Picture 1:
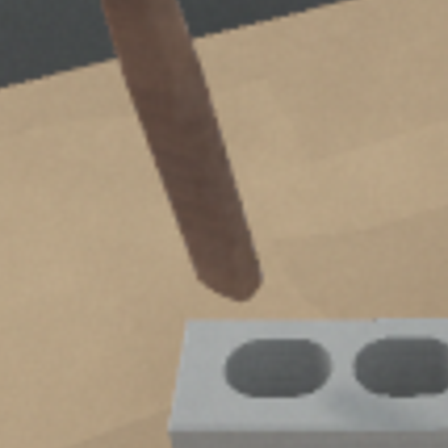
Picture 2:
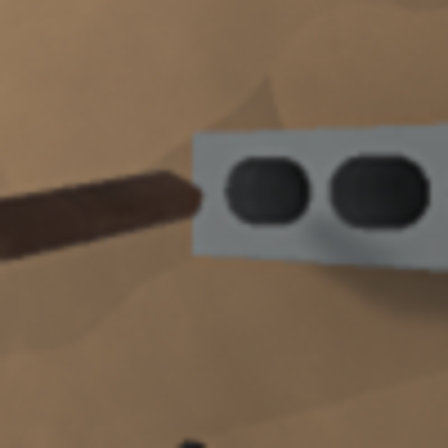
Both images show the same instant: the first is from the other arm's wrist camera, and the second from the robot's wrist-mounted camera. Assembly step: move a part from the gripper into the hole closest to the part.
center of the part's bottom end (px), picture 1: (234, 289)
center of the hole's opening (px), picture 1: (278, 367)
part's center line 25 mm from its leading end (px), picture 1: (201, 191)
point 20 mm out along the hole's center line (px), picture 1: (268, 291)
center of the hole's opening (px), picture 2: (266, 191)
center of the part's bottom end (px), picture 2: (188, 191)
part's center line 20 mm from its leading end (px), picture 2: (120, 205)
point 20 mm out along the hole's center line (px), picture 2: (215, 192)
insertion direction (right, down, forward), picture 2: [0.67, 0.00, 0.74]
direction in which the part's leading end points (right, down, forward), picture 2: [0.72, -0.12, 0.68]
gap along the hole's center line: 20.4 mm
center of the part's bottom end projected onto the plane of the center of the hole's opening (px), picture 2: (242, 190)
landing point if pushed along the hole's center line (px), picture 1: (246, 367)

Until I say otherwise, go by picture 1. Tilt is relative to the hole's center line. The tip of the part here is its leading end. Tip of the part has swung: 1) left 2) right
2

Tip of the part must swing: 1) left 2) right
1

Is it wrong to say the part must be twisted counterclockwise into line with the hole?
No

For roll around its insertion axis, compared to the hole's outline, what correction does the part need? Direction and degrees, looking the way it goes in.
Counterclockwise 28°

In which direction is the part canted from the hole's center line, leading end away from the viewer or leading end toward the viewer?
away

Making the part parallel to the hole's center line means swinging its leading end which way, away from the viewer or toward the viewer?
toward

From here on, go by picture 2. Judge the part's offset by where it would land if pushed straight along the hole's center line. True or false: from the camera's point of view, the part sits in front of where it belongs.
False
